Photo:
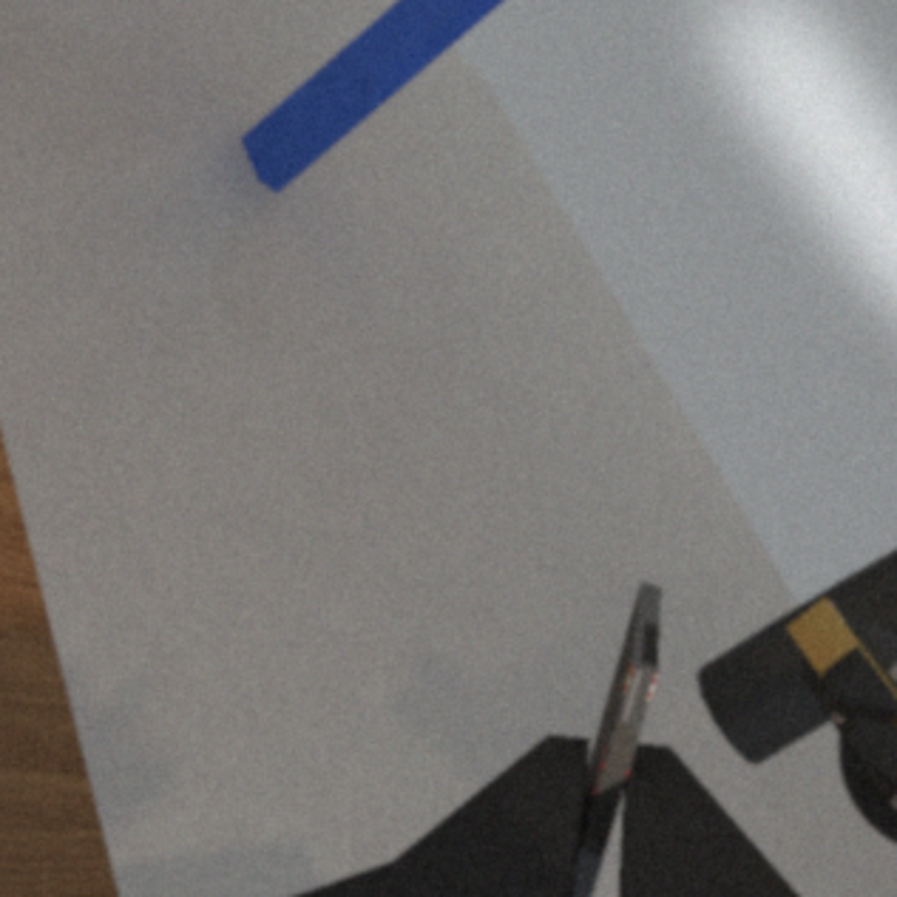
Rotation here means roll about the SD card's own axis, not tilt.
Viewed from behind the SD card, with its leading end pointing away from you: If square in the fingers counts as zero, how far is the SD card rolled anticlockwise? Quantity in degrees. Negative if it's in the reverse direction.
-11
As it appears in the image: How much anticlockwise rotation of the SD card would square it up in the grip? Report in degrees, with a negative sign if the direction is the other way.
11
